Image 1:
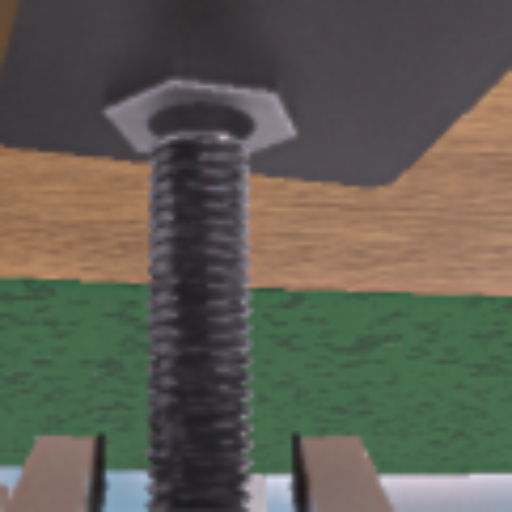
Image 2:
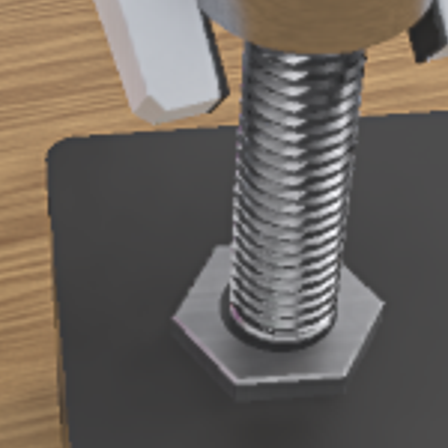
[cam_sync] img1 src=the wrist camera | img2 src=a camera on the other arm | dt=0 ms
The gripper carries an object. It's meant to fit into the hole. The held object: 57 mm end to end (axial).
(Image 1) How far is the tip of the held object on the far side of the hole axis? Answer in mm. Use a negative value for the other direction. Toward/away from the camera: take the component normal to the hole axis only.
1.6
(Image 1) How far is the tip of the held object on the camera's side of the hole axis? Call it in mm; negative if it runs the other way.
-1.6
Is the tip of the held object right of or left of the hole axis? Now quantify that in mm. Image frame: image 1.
Left, 0.3 mm
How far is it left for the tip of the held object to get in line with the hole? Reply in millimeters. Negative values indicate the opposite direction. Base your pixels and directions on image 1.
-0.3
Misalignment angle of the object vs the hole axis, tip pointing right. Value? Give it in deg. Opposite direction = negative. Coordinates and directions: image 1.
-1
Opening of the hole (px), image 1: [201, 125]
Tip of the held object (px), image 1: [198, 148]
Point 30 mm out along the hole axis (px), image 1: [196, 375]
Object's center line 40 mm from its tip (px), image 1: [198, 485]
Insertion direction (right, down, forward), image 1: [0.02, -0.92, 0.38]
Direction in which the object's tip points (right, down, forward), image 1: [0.00, -0.92, 0.40]
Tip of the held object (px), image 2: [282, 305]
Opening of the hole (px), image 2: [278, 307]
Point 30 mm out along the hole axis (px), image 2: [292, 105]
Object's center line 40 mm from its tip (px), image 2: [307, 15]
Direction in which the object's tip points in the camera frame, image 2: [0.03, 0.66, 0.75]
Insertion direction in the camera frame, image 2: [0.04, 0.65, 0.76]
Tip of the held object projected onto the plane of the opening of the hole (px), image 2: [281, 318]
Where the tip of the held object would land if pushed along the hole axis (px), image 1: [199, 131]
